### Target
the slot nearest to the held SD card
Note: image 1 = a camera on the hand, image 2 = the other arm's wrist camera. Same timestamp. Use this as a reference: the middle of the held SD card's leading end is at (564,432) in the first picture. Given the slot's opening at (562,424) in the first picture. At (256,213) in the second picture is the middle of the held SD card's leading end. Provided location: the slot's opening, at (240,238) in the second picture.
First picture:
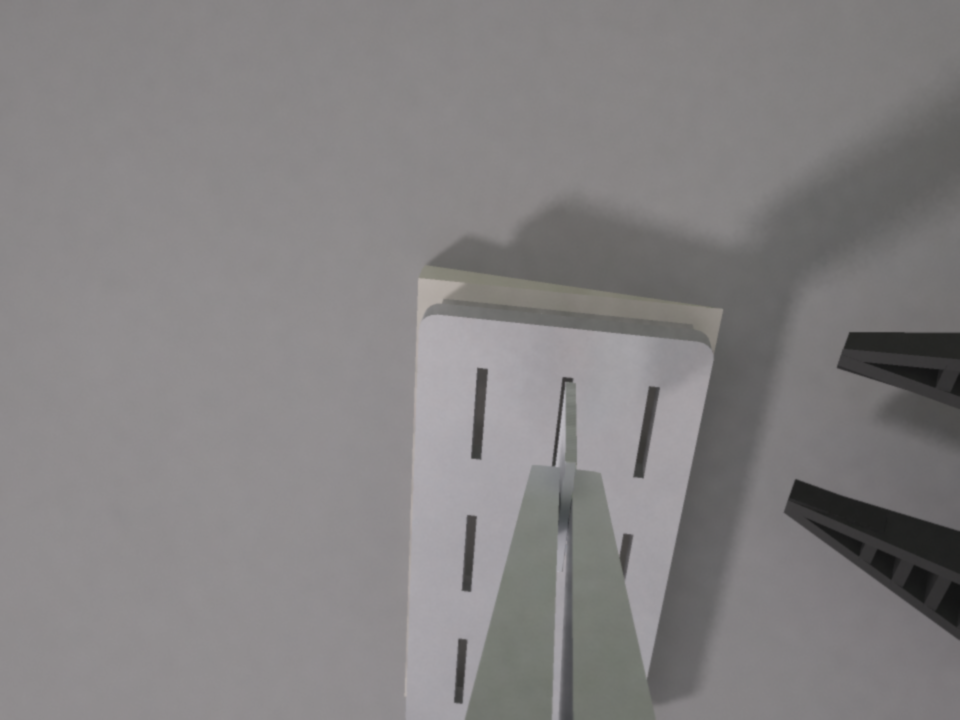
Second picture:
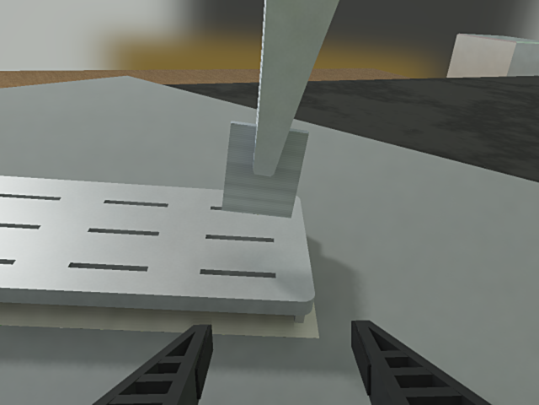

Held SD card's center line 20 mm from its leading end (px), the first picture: (564,483)
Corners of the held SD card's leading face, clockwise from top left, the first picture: (565,381), (575,382), (563,480), (553,479)
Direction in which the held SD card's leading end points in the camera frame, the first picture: [0.09, -0.42, 0.90]
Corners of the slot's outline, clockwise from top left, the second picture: (206,234), (273,238), (274,242), (205,238)
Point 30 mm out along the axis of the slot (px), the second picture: (244,163)
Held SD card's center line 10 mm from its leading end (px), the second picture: (260,188)
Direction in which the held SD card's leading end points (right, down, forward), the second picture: [-0.14, 0.83, 0.53]
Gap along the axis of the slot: 11.4 mm
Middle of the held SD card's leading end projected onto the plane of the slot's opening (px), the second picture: (254,239)
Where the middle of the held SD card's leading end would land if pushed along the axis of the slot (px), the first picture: (566,405)
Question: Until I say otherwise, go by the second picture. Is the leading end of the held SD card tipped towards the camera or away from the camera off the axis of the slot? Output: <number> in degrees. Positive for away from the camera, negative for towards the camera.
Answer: 1
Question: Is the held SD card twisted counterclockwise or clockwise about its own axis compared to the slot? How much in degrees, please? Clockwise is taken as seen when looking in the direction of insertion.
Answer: 0 deg
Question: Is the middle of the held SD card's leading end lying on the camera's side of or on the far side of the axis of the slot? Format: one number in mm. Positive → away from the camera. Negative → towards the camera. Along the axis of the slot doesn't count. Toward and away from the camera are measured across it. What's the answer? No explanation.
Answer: -0.2
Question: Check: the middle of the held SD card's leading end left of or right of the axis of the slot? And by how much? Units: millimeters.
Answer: 5.1 mm right
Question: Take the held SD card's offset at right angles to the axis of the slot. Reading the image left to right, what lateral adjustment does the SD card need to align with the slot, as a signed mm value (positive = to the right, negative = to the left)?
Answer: -5.1 mm
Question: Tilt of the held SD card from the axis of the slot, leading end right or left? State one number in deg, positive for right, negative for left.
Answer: -3
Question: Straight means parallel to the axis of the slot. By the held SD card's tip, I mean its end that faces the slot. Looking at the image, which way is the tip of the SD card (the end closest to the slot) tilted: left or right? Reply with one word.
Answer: left
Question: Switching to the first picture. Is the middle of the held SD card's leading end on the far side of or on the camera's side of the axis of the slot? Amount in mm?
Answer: 5.1 mm to the camera's side
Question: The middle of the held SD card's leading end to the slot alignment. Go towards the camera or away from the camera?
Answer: Away
